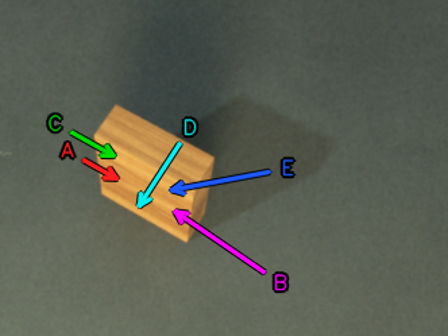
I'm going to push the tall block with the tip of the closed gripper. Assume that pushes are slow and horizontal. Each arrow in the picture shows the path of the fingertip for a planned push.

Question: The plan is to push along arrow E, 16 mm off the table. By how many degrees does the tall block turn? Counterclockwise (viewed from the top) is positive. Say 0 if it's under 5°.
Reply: -16
